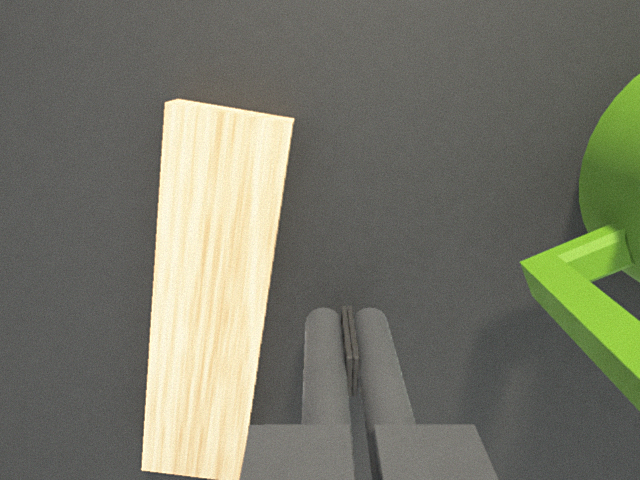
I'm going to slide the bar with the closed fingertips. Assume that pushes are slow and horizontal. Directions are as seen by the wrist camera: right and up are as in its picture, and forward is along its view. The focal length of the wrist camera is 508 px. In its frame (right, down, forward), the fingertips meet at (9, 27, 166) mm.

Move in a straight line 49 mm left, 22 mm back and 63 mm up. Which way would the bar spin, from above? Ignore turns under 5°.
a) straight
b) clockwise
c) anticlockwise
c

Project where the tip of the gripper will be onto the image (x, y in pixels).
(177, 112)

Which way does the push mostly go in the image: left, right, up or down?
up

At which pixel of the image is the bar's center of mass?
(211, 308)

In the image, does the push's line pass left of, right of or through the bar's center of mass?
Right of it
